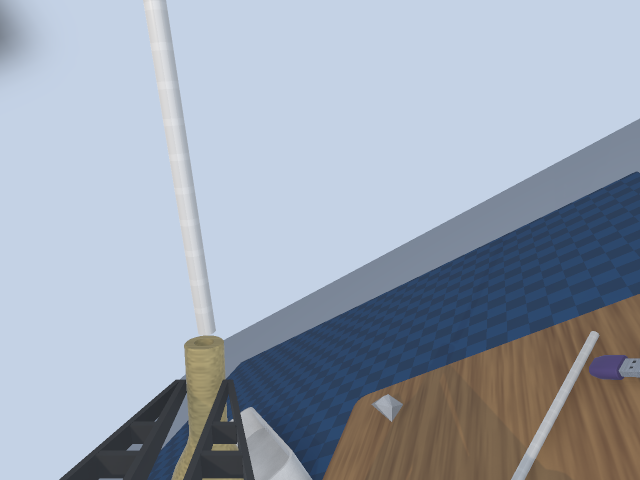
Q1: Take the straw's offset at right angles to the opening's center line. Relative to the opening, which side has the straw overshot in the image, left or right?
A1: Right
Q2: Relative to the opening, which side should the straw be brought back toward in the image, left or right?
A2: Left
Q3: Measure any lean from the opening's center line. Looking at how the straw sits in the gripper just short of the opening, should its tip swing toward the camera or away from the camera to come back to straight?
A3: Its tip should swing 6.6° toward the camera.
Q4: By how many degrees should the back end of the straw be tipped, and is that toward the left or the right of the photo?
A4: 5.4°, toward the right.
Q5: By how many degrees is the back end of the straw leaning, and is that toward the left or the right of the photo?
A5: 5.4°, toward the left.
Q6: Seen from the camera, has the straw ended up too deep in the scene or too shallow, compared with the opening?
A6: Too shallow
